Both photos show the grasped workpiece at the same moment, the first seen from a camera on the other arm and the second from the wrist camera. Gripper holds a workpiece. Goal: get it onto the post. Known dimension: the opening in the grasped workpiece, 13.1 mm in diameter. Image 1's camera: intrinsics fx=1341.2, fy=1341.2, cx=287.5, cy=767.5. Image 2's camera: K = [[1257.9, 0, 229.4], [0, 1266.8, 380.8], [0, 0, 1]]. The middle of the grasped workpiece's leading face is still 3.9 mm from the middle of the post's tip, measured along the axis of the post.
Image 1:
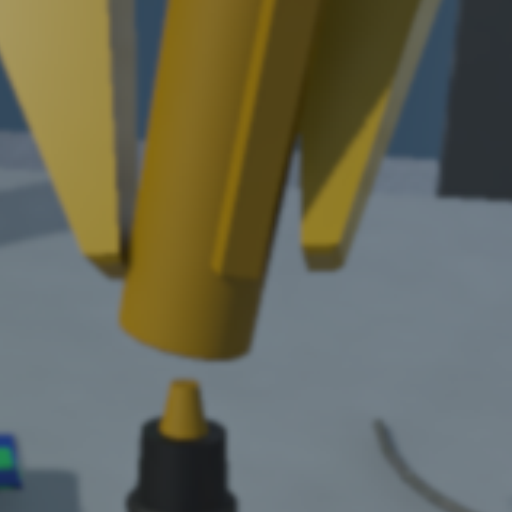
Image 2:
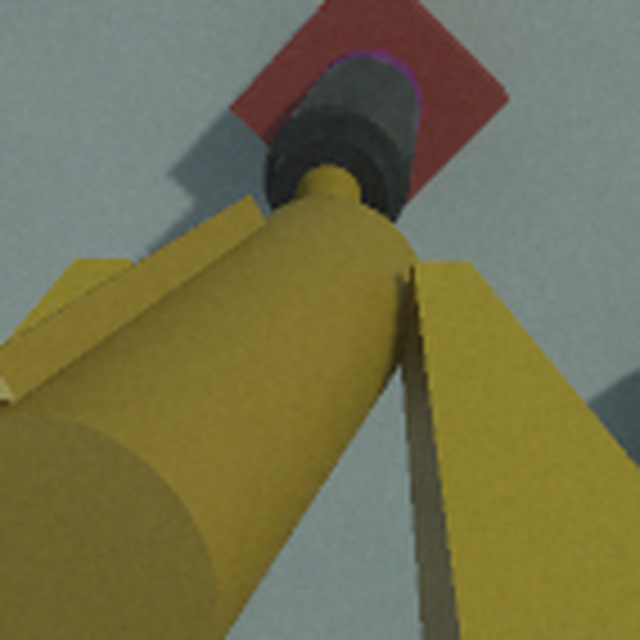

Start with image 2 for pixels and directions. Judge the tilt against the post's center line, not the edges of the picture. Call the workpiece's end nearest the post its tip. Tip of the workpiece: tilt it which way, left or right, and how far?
10° to the left

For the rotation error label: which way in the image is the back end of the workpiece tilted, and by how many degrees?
Left, 10°

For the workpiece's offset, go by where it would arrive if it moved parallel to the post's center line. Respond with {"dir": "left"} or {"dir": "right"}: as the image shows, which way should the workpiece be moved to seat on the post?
{"dir": "left"}

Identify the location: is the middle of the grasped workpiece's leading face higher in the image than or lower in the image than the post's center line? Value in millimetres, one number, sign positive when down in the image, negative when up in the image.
6

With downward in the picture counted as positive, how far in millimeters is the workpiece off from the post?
+6 mm
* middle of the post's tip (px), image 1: (184, 383)
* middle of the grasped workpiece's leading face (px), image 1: (184, 335)
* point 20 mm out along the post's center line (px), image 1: (188, 208)
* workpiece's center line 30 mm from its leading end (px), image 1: (234, 71)
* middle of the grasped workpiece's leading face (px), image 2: (328, 293)
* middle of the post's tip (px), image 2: (322, 212)
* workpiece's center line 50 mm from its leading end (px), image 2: (77, 554)
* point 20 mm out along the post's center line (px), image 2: (297, 272)
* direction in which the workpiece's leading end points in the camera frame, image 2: [0.32, -0.32, 0.89]
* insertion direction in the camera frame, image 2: [0.16, -0.34, 0.93]
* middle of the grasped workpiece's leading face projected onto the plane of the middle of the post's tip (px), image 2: (332, 281)
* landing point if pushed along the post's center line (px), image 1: (184, 366)
